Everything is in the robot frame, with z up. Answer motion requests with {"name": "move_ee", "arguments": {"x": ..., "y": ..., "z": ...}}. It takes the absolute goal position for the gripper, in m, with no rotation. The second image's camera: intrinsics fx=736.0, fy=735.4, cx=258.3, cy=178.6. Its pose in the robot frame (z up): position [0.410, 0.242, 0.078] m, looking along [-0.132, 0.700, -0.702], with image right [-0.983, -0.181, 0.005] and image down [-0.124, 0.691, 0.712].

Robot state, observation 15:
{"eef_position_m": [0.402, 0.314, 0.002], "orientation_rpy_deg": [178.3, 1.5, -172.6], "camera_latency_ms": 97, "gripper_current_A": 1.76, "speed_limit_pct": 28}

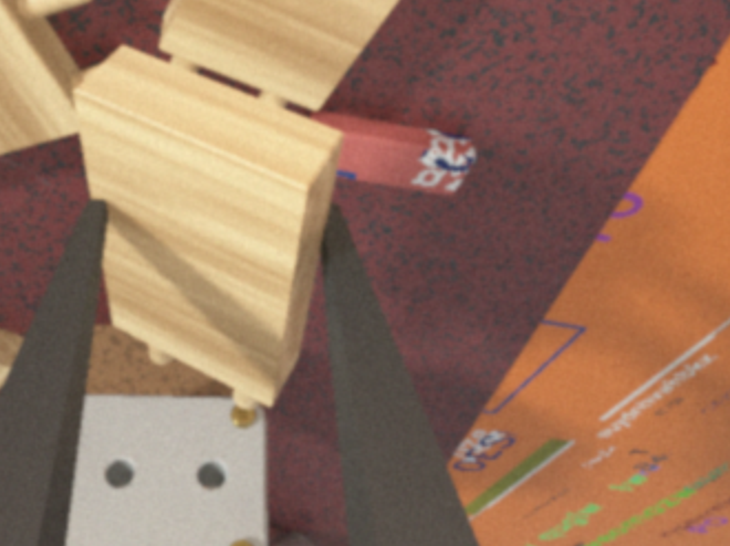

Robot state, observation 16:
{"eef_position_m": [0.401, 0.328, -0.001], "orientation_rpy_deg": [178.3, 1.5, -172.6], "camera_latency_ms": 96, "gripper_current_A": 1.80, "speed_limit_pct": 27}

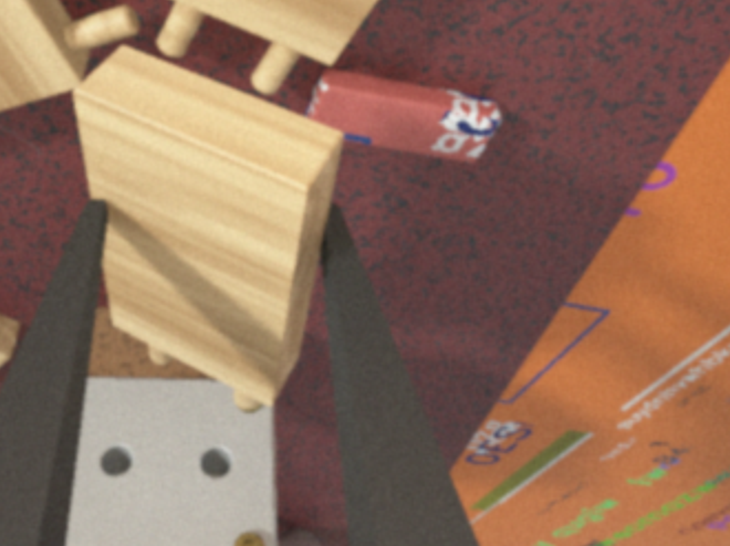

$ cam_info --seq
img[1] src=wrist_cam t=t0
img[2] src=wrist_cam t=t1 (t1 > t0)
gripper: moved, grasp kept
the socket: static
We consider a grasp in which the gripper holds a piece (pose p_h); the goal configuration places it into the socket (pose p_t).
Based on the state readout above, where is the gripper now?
[0.401, 0.328, -0.001]
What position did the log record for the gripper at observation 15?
[0.402, 0.314, 0.002]
